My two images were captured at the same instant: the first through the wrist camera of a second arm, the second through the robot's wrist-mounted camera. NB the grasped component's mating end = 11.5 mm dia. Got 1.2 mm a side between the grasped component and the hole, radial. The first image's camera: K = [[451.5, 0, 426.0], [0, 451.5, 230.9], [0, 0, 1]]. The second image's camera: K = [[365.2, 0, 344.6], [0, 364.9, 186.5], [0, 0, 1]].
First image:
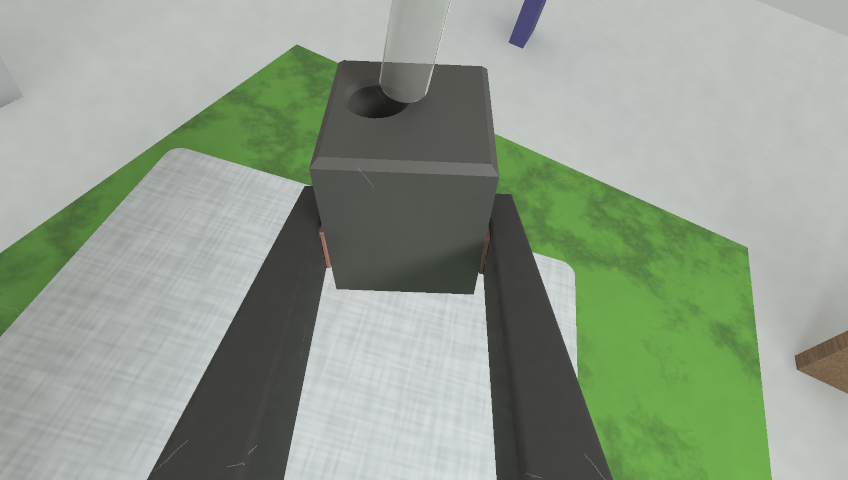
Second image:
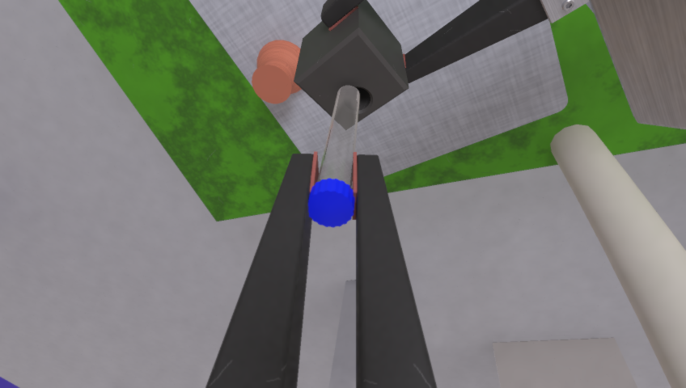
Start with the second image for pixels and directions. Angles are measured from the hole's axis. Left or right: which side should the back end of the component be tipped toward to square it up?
Right
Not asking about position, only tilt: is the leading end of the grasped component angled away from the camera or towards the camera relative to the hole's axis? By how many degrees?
11° away
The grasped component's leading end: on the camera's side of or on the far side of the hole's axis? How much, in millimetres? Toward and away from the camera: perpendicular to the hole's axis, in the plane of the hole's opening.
4.7 mm to the camera's side
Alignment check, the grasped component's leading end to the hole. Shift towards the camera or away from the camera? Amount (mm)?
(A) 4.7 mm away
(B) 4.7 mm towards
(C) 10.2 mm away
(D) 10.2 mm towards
A
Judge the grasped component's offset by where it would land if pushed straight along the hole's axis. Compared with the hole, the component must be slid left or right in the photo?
Right
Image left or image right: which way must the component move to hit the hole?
Image right
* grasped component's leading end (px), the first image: (403, 87)
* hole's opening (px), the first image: (376, 97)
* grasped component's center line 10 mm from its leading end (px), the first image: (410, 50)
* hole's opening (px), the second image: (357, 100)
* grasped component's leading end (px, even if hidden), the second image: (348, 95)
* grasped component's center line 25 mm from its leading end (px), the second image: (345, 117)
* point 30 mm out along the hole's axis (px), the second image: (357, 138)
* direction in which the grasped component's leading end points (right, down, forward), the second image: [0.07, -0.59, 0.81]
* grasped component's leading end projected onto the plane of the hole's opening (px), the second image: (348, 92)
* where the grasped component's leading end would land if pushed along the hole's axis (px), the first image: (403, 97)
